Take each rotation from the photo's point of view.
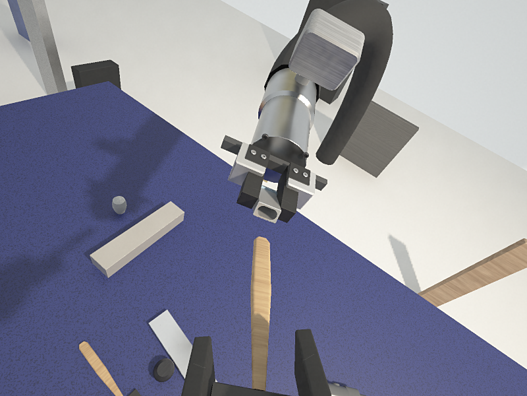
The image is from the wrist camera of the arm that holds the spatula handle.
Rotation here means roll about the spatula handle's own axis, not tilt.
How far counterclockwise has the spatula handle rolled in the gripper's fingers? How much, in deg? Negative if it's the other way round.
-18
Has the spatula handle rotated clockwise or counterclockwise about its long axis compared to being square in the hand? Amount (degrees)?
18 deg clockwise
